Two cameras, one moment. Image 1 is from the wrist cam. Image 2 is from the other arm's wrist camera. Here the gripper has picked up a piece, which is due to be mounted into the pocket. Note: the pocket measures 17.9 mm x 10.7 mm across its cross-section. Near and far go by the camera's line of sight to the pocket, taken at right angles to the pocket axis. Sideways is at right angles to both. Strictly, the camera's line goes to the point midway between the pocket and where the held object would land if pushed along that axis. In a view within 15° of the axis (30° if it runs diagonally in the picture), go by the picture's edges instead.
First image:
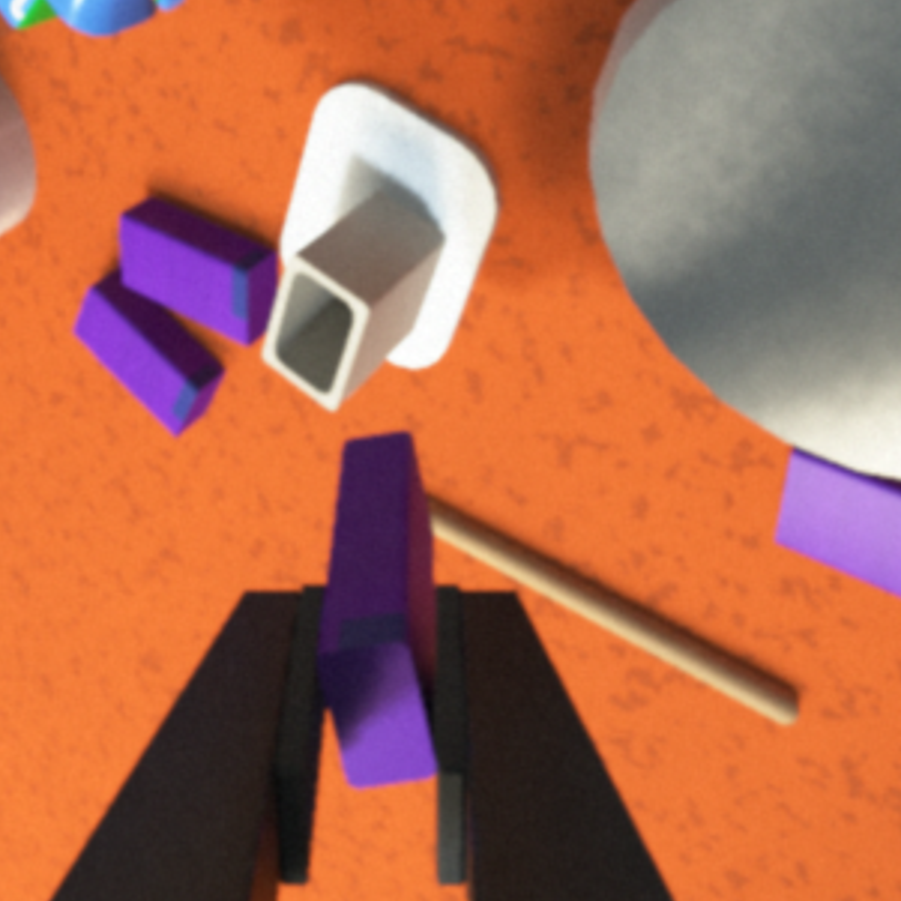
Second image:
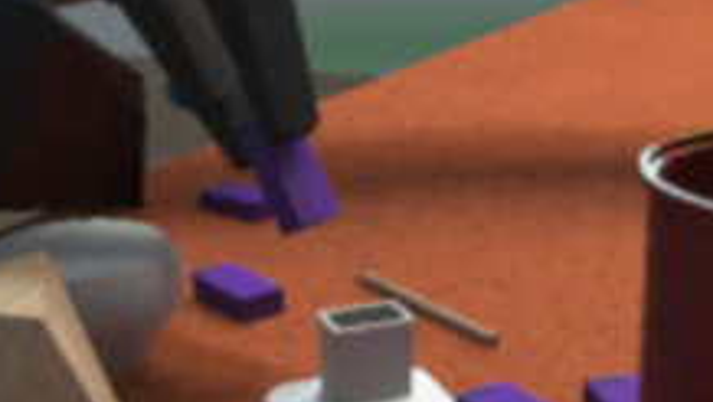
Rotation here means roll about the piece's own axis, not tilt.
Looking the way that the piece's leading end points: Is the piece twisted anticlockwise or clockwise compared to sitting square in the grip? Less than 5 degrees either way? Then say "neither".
anticlockwise
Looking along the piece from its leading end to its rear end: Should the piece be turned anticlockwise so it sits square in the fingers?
yes
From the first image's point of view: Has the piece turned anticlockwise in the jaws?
yes
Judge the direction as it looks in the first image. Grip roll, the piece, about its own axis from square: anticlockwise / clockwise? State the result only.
anticlockwise
